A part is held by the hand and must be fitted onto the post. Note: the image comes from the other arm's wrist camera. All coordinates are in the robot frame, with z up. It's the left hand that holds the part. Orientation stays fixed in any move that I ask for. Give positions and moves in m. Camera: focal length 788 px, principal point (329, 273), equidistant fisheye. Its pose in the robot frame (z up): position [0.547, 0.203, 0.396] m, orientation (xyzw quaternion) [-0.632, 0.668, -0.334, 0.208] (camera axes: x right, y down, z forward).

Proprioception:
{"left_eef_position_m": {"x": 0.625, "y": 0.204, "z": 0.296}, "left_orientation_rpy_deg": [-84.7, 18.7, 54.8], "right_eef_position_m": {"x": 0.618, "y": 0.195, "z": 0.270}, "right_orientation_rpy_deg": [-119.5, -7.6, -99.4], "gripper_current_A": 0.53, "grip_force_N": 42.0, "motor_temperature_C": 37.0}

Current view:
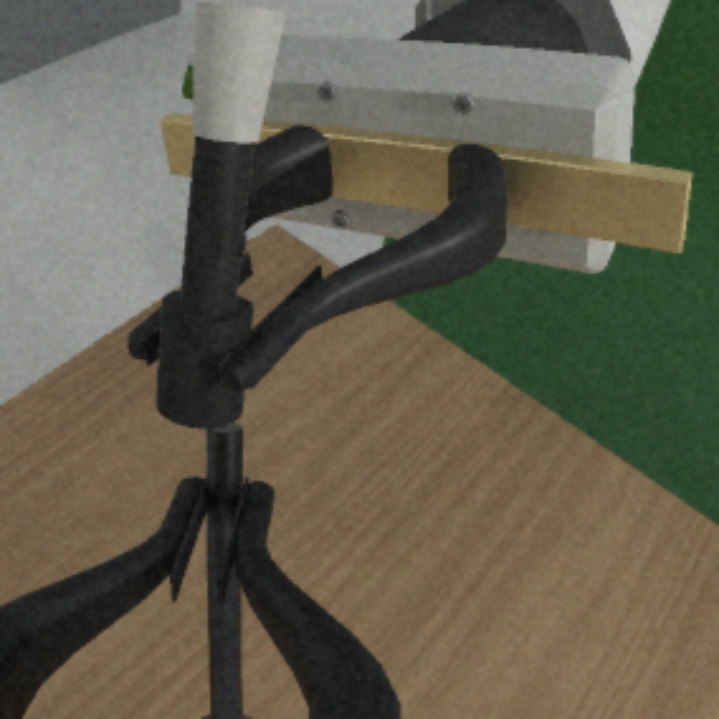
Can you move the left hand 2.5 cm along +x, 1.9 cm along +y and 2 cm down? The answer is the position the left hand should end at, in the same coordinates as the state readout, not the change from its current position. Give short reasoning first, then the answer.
Now at {"x": 0.625, "y": 0.204, "z": 0.296}
Move by {"x": 0.025, "y": 0.019, "z": -0.020}
x: 0.625 + 0.025 = 0.650
y: 0.204 + 0.019 = 0.223
z: 0.296 - 0.020 = 0.276
Answer: {"x": 0.650, "y": 0.223, "z": 0.276}
